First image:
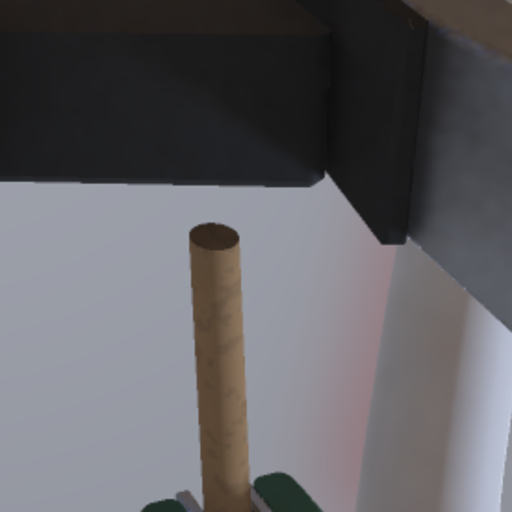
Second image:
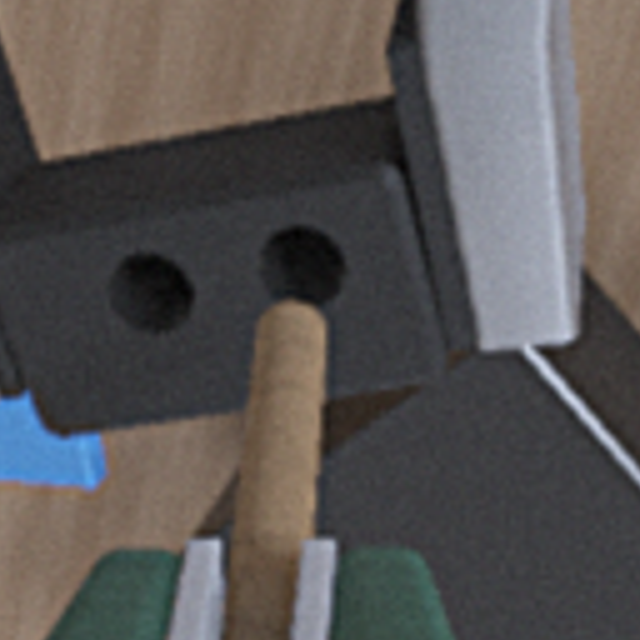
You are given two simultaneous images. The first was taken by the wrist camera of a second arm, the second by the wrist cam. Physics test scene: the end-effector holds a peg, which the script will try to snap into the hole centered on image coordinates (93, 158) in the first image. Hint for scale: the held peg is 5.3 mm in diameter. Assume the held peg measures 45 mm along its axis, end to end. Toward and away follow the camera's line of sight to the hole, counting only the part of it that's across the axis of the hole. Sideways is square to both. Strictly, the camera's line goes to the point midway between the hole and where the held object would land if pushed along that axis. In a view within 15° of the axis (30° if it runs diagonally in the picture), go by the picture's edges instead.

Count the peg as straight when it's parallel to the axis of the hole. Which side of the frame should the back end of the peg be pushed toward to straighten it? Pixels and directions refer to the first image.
Left

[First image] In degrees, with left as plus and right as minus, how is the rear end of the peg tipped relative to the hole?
-4°

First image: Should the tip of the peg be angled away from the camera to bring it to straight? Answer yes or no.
yes

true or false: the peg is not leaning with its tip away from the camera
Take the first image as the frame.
true

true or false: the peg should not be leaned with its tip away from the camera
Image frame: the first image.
false

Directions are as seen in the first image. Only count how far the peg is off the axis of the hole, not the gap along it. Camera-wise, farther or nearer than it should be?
Farther

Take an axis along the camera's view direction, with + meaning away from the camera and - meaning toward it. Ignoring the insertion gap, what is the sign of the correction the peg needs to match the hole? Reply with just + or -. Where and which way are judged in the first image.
-

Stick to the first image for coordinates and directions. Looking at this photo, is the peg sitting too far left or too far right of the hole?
It's sitting too far right.

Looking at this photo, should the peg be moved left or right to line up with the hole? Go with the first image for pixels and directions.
It should be moved left.

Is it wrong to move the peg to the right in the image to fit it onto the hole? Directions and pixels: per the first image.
Yes
